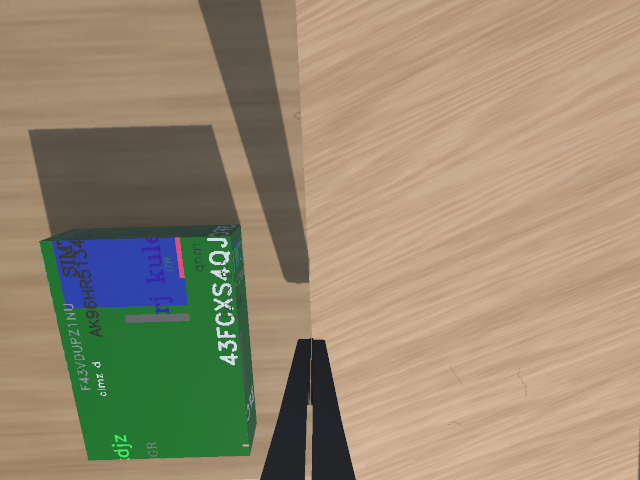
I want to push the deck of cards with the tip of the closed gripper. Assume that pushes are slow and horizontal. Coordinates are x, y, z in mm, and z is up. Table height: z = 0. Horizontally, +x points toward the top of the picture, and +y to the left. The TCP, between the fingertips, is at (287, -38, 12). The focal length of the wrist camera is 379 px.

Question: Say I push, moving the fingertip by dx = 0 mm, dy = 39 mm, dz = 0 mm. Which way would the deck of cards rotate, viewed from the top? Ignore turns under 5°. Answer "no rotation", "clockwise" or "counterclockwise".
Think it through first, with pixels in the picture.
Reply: The push goes from (311, 345) to (209, 346).
In the picture, it goes mostly left.
The center of mass is at (162, 344). Projected to the push's height, it's at (160, 348).
The push's line passes through the center of mass.
Pushing left, through the center of mass, slides it with almost no turn.
Answer: no rotation

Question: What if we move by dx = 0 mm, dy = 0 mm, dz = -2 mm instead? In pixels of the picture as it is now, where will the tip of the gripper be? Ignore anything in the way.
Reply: (311, 341)

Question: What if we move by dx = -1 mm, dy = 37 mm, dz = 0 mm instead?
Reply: (216, 347)

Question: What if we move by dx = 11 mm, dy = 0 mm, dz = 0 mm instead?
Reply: (311, 319)

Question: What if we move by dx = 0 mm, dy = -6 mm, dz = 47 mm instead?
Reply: (331, 437)

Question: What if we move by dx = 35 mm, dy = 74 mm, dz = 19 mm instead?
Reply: (70, 277)
